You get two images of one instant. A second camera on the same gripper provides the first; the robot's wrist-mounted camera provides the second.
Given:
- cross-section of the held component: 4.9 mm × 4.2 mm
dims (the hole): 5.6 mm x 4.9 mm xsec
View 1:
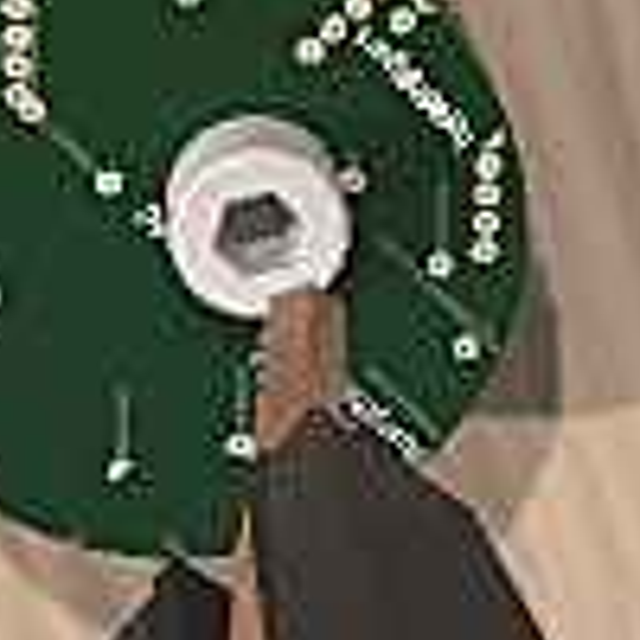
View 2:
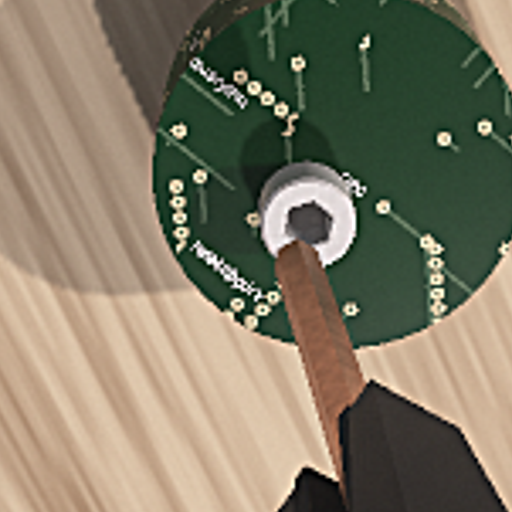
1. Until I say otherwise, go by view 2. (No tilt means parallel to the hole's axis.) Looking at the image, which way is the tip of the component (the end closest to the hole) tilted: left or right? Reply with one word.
left
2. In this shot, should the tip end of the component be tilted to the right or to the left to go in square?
It should be tilted to the right.
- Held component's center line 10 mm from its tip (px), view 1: [301, 374]
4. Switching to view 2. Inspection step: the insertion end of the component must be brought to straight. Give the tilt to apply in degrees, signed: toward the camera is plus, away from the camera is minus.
-6°
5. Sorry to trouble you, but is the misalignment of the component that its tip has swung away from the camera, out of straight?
No
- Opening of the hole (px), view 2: [308, 225]
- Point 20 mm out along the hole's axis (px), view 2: [316, 289]
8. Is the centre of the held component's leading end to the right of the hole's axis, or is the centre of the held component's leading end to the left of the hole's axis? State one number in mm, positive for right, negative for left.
-1.7
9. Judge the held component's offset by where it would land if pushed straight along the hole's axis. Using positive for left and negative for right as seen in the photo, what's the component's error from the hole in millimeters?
+1.7 mm
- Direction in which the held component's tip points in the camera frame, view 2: [-0.11, -0.30, 0.95]
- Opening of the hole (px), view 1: [261, 237]
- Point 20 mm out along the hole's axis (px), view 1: [285, 370]
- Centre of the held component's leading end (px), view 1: [305, 321]
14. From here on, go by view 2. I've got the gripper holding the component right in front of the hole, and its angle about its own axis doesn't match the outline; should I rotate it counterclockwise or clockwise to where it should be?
Rotate it 8° clockwise.
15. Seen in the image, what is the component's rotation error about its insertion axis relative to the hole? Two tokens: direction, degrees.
anticlockwise 8
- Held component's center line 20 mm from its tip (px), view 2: [325, 350]
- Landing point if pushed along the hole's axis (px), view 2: [292, 222]
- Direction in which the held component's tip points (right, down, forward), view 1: [0.10, -0.10, 0.99]
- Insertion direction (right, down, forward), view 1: [0.00, -0.21, 0.98]
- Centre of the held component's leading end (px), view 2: [295, 259]
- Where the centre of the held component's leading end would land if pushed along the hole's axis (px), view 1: [289, 244]
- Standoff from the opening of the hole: 11.9 mm
